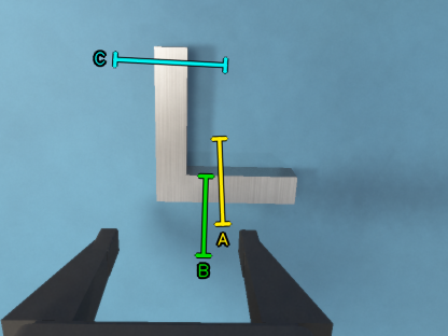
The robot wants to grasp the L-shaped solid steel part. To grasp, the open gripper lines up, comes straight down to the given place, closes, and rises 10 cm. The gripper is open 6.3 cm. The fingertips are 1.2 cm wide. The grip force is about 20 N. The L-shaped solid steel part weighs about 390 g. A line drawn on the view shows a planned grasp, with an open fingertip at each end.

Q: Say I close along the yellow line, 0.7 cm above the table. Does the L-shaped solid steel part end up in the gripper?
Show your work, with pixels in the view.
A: Open fingertips: (219, 138) and (222, 224)
Way in: clear.
The fingers overlap it by 0.8 cm from their tips.
Width at the pads: 1.9 cm
Once gripped, the pads press on it head-on.
Weight: about 390 g
Center of mass: (201, 151), 2.7 cm horizontally from the middle of where it's gripped
The pads can hold that.
Answer: Yes.
